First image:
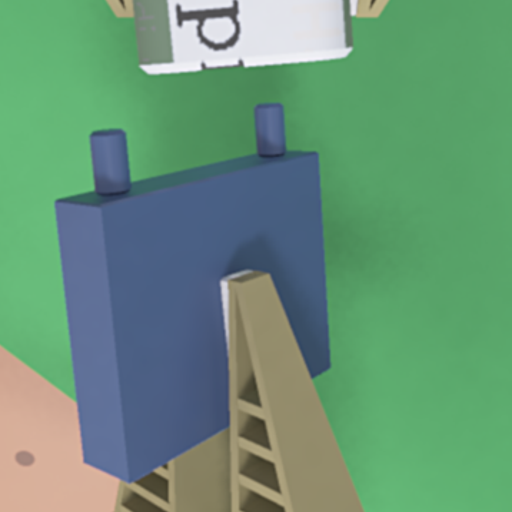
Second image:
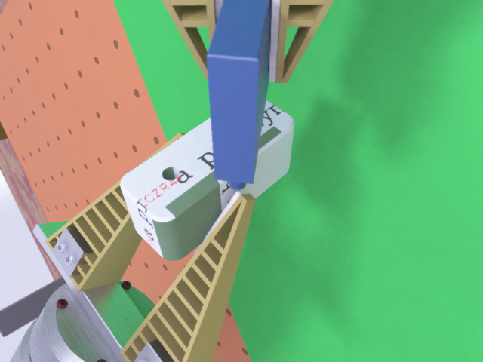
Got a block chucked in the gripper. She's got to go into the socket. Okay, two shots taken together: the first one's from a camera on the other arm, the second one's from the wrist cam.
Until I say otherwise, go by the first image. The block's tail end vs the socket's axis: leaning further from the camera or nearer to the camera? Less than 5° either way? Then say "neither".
neither
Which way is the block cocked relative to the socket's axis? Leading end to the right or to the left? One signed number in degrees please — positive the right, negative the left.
+0.8
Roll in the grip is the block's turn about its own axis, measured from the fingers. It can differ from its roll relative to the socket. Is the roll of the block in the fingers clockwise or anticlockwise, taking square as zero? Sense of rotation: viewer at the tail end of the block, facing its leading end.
clockwise
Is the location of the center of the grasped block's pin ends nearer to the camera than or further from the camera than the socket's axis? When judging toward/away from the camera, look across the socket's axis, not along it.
further
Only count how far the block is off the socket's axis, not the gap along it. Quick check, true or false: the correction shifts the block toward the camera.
True
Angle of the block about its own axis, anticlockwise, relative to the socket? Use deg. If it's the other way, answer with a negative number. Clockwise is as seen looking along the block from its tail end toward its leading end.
+37.3
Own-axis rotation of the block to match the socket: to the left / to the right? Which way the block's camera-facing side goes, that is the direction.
right
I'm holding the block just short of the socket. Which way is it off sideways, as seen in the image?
Left.
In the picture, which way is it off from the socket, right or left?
left
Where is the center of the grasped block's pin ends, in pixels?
[195, 115]
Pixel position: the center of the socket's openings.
[268, 57]
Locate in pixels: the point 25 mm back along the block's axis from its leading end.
[207, 254]
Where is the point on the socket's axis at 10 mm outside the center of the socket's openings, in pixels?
[273, 117]
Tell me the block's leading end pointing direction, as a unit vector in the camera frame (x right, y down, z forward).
[-0.07, -0.98, -0.17]
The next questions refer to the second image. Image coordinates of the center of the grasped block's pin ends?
[245, 140]
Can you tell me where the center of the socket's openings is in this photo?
[210, 145]
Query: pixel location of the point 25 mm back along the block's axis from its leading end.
[246, 85]
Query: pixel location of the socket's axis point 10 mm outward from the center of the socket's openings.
[209, 126]
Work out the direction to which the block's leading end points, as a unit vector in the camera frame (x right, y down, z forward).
[-0.01, 0.61, 0.79]
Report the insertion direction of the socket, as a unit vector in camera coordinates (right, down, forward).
[0.01, 0.62, 0.78]
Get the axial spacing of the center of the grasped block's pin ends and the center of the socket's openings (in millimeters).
9.1
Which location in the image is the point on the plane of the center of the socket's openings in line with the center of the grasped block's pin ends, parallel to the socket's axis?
[245, 157]
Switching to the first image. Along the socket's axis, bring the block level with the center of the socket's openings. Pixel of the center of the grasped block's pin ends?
[190, 62]
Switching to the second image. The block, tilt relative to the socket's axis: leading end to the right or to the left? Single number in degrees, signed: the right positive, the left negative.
-0.6
